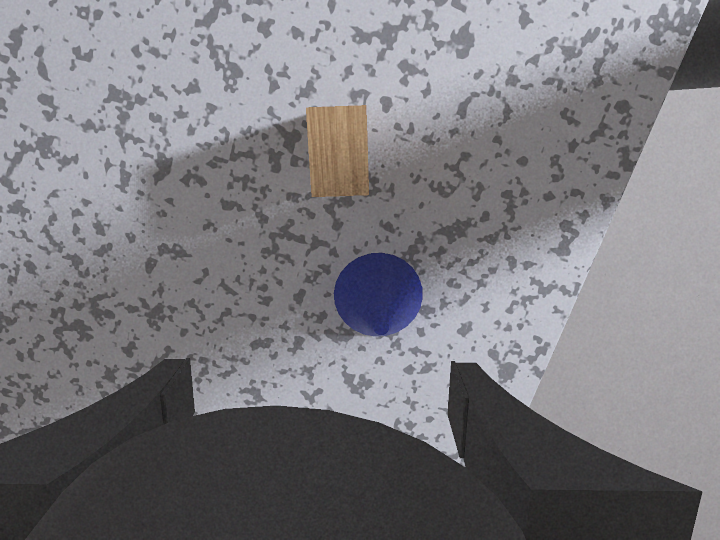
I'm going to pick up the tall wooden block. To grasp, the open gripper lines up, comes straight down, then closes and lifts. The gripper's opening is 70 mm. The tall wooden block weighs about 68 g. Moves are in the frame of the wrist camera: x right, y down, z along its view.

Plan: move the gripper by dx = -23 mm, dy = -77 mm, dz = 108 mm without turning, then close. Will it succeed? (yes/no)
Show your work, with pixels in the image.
Open fingertips: (216, 175) and (362, 177)
Their height above the table: 94 mm
Way in: a finger hits the tall wooden block at (364, 164).
Answer: no
